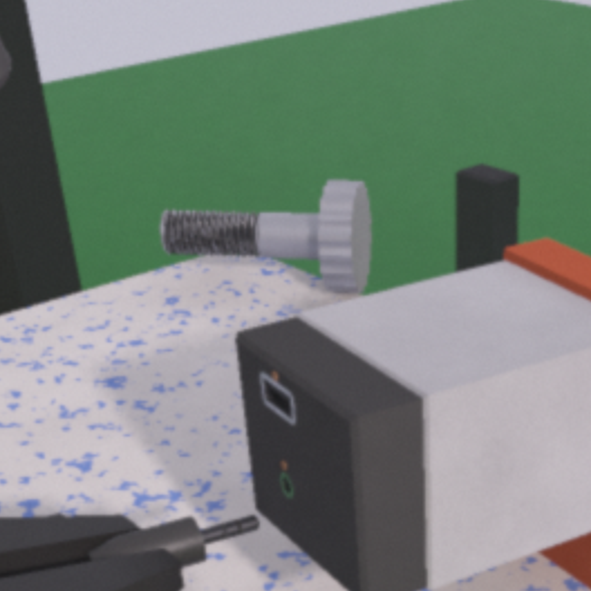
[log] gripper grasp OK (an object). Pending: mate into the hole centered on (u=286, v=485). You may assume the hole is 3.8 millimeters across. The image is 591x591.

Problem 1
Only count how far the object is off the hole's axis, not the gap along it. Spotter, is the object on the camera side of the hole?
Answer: No

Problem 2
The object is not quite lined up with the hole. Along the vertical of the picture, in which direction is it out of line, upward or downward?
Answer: Downward

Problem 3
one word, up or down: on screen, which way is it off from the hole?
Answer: down
